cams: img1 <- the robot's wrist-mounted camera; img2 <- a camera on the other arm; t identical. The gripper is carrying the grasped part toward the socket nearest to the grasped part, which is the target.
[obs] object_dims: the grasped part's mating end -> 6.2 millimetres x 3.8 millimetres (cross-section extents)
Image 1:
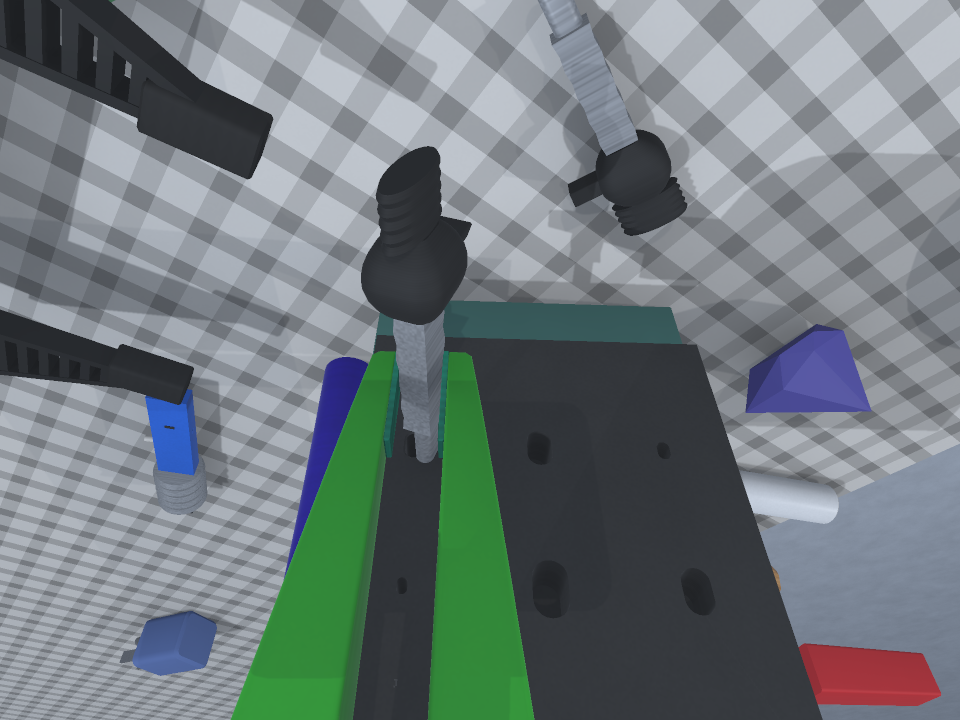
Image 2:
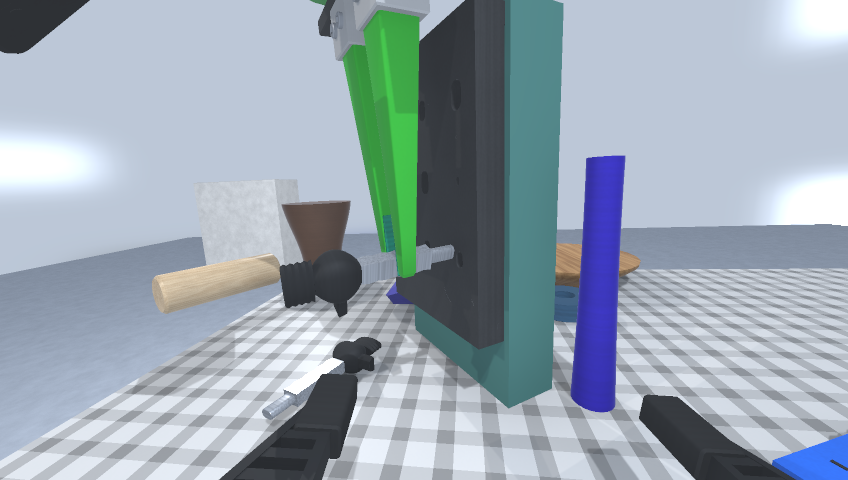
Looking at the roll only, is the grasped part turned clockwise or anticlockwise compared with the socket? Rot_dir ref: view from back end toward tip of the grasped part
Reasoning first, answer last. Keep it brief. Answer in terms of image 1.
Across its tip, its midline runs from [419, 449] to [435, 454]
Matched to the socket, that would run from [418, 451] to [436, 452]
So it's rolled about 20° clockwise
=> clockwise
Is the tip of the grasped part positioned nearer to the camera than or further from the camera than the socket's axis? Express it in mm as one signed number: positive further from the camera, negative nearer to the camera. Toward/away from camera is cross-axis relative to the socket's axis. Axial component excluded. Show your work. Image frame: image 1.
Image 1: tip at [427, 452], socket at [414, 444]
Image 2: tip at [451, 251], socket at [459, 259]
Let g be the gap along the axis, d the offset away from image 1's camera, and s the offset to the right in image 1
s ≈ 2.7 mm
In image 1 it looks -1.8 mm out along the axis: 0.59 g + 0.81 d - 0.01 s = -1.8
In image 2 it looks 2.6 mm out along the axis: 0.84 g + 0.09 d + 0.53 s = 2.6
Solving: g = 1.8 mm, d = -3.5 mm
=> -3.5
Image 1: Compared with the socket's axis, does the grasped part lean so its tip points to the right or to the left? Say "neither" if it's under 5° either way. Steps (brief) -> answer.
Tip at [427, 452]
50 mm back along its center line: [414, 255]
If it were straight, that would be at [420, 264]
The difference has a component of 5.5 px to the left
At about 6.44 px/mm, that's 5.5 / 6.44 = 0.9 mm
Its back end leans asin(0.9 / 50) = 1° that way, so its tip points to the right
=> neither
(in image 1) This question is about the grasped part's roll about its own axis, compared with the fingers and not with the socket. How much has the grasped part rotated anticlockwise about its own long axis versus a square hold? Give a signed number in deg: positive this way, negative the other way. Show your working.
Across its tip, its midline runs from [419, 449] to [435, 454]
Square in the fingers, that would run from [418, 451] to [436, 452]
So it's rolled about 20° clockwise
=> -20
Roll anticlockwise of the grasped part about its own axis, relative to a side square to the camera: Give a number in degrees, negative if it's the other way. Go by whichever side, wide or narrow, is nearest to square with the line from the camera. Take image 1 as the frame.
-27
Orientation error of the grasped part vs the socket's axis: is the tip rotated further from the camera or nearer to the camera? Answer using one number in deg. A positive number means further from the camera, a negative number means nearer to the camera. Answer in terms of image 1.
-3
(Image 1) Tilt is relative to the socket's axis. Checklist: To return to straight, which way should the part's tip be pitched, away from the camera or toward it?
The tip should be pitched 3° away from the camera.
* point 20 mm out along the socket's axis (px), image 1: [411, 384]
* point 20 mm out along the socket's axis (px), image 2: [415, 267]
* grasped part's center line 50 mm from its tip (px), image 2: [328, 278]
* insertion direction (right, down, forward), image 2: [0.88, -0.12, 0.45]
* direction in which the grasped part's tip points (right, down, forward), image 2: [0.87, -0.16, 0.46]
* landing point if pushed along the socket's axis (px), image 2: [455, 251]
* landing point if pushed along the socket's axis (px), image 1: [427, 456]
